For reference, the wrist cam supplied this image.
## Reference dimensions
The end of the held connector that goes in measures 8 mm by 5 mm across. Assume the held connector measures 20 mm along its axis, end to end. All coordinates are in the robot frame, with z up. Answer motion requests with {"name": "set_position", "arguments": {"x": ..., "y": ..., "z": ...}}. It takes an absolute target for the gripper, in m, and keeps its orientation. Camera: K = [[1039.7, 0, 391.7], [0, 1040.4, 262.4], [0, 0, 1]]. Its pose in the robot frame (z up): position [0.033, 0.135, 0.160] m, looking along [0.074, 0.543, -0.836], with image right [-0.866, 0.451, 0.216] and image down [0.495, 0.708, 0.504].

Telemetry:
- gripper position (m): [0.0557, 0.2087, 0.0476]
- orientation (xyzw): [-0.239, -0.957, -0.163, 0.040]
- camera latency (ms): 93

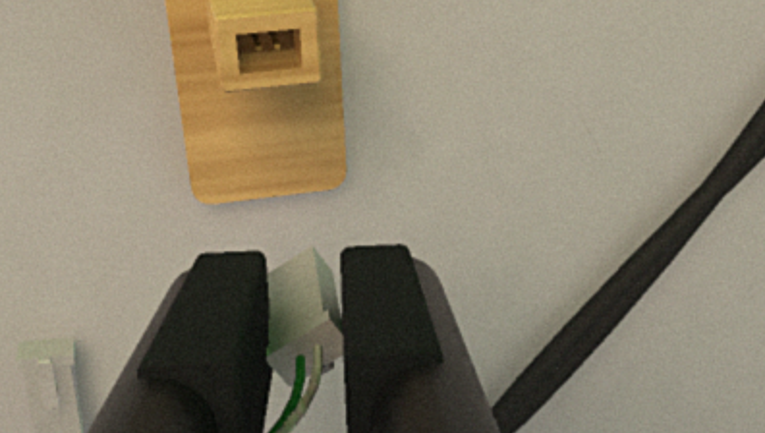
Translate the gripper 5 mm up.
{"name": "set_position", "arguments": {"x": 0.0557, "y": 0.2087, "z": 0.0526}}

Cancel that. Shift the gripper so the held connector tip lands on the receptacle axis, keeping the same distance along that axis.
{"name": "set_position", "arguments": {"x": 0.0436, "y": 0.1831, "z": 0.0476}}
